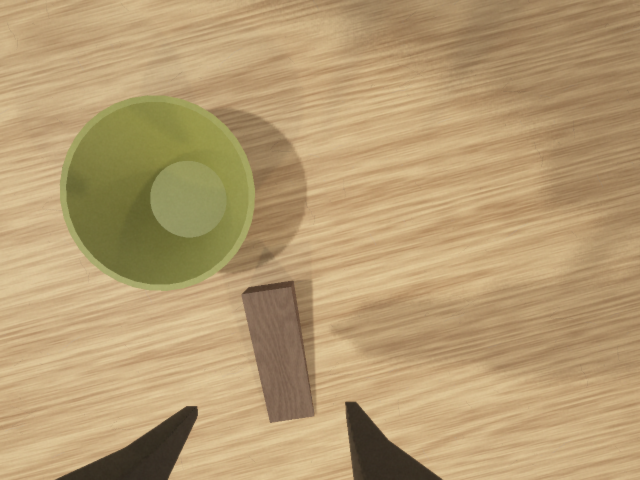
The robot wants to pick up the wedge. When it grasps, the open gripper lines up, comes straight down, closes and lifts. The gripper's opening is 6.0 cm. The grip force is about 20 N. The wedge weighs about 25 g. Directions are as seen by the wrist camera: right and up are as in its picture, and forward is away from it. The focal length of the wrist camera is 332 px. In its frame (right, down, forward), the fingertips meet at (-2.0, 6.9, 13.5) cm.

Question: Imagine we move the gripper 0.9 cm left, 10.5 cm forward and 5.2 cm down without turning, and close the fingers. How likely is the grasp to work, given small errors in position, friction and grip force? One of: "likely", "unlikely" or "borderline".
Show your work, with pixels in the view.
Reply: Open fingertips: (239, 408) and (322, 405)
Their height above the table: 0.2 cm
Way in: clear.
The fingers overlap it by 0.3 cm from their tips.
Width at the pads: 3.2 cm
Once gripped, the pads press on it head-on.
Weight: about 25 g
Center of mass: (277, 338), 5.3 cm horizontally from the middle of where it's gripped
The pads can hold that.
Answer: likely

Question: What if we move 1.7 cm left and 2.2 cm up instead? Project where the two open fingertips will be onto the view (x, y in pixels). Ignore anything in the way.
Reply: (156, 357) and (304, 353)

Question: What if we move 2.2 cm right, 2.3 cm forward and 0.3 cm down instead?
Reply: (262, 391) and (388, 388)

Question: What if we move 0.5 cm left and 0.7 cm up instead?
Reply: (186, 392) and (333, 388)

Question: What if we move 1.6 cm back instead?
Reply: (181, 433) and (348, 428)

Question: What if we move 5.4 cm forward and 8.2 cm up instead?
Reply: (232, 218) and (338, 215)

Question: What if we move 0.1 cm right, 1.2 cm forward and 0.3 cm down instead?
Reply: (210, 404) and (345, 400)

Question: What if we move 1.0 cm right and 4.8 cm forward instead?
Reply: (247, 365) and (356, 362)
